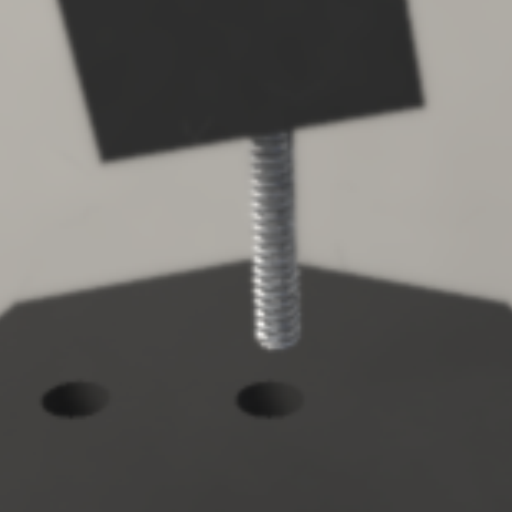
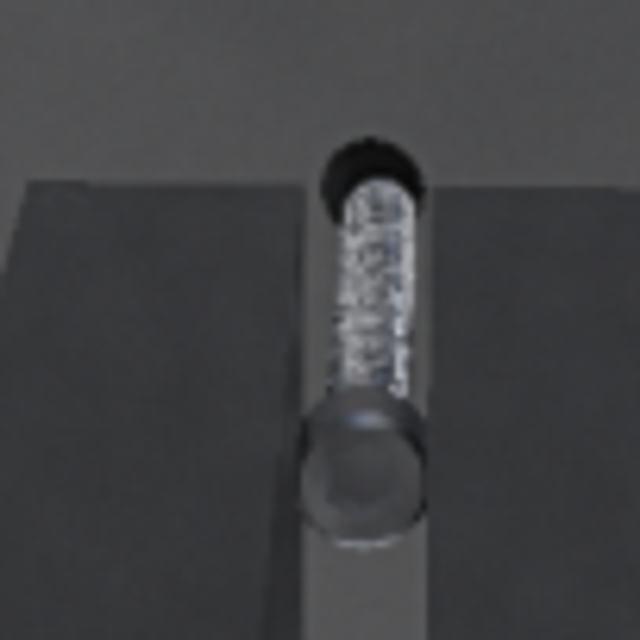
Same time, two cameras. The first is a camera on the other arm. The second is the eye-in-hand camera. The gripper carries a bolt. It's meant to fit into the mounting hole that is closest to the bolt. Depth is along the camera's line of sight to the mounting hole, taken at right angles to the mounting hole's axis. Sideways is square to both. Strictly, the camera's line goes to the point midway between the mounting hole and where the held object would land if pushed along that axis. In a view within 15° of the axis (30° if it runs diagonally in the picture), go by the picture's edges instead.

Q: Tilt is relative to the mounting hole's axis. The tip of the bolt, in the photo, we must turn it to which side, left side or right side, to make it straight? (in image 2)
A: right
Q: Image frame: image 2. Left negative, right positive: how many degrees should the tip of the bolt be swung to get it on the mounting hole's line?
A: 6°
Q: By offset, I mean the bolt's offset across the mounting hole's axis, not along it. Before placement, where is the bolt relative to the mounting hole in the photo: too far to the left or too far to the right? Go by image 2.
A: It's too far to the right.
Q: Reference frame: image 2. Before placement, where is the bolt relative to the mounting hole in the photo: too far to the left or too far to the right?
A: It's too far to the right.
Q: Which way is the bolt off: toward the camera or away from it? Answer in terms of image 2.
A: Toward the camera, 1 mm.
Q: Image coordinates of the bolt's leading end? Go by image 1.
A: [277, 338]
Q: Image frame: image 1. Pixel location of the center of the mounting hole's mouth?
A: [269, 399]
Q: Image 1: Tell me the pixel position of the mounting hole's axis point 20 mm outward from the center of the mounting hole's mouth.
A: [268, 117]
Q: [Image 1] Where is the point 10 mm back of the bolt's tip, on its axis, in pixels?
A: [273, 203]
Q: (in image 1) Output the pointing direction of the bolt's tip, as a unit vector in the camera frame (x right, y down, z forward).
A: [0.02, 0.93, 0.37]
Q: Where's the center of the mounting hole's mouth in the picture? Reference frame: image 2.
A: [372, 189]
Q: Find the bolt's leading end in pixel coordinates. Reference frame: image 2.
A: [379, 213]
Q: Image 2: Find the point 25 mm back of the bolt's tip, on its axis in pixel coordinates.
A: [363, 462]
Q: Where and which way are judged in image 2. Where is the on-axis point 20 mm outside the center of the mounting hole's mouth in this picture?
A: [304, 352]
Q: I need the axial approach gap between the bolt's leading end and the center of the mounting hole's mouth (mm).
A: 5 mm
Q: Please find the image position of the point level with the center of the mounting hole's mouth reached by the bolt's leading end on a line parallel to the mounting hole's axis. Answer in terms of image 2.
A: [394, 177]
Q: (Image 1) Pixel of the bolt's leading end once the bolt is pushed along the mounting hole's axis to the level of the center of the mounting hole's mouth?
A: [278, 406]
